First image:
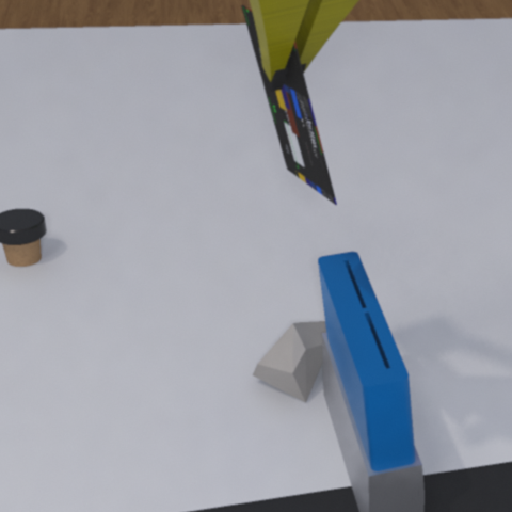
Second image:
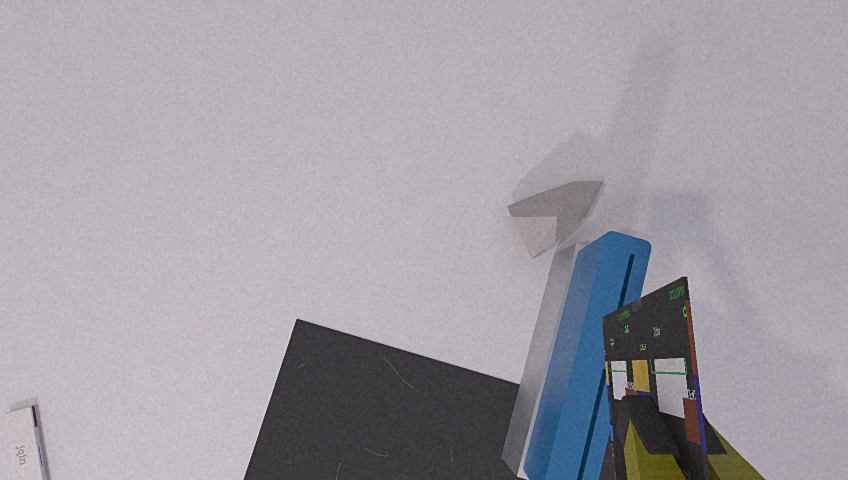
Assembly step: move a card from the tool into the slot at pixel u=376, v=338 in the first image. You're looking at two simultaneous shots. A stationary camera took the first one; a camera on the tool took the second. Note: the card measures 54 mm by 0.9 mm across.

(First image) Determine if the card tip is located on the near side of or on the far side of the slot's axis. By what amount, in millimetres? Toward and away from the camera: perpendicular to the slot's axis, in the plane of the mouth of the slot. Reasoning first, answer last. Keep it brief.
The first image: leading end at (311, 186), slot at (376, 338)
The second image: leading end at (609, 399), slot at (592, 425)
Let g be the gap along the axis, d the offset away from the first image's camera, and s the offset to the right in the first image
s ≈ -24.2 mm
In the first image it looks 77.0 mm out along the axis: 0.83 g + 0.55 d + 0.01 s = 77.0
In the second image it looks -10.3 mm across the axis (down is positive): -1.0 d - 0.06 s = -10.3
Solving: g = 85.3 mm, d = 11.8 mm
=> 11.8 mm to the far side

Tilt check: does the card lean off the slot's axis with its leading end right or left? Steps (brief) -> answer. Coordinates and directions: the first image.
Leading end at (311, 186)
50 mm back along its center line: (285, 92)
If it were straight, that would be at (299, 89)
The difference has a component of 13.6 px left
At about 2.18 px/mm, that's 13.6 / 2.18 = 6.2 mm
Its tail end leans asin(6.2 / 50) = 7° that way, so its leading end points right
=> Right

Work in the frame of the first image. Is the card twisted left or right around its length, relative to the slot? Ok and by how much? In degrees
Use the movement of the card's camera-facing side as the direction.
17° right

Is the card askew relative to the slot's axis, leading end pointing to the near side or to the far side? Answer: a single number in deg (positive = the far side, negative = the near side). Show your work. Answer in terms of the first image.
If it were straight, the card would be seen about 64° from end-on
It's seen about 64° from end-on
Its tail end leans 64 - 64 = 0°
=> 0

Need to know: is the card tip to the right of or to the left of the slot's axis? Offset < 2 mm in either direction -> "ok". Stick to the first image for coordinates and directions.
Left

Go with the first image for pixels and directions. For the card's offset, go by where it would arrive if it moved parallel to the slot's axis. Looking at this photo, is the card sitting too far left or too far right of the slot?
It's sitting too far left.
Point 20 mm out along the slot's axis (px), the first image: (373, 306)
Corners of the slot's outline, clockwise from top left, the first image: (364, 312), (368, 311), (390, 367), (386, 368)
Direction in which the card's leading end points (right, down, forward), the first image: [0.14, 0.81, 0.56]
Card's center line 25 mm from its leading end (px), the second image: (625, 404)
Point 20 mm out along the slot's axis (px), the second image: (605, 432)
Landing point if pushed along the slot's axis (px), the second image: (554, 380)
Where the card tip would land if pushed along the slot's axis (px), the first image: (329, 331)

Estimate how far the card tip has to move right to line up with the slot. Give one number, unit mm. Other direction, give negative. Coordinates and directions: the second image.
17.2

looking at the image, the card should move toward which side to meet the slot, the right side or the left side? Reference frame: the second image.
the right side

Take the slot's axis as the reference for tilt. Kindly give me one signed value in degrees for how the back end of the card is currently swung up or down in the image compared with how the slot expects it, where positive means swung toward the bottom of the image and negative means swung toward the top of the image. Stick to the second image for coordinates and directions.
-2°

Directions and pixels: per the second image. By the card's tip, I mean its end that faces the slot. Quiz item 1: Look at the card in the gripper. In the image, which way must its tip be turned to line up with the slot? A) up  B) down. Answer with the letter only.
A
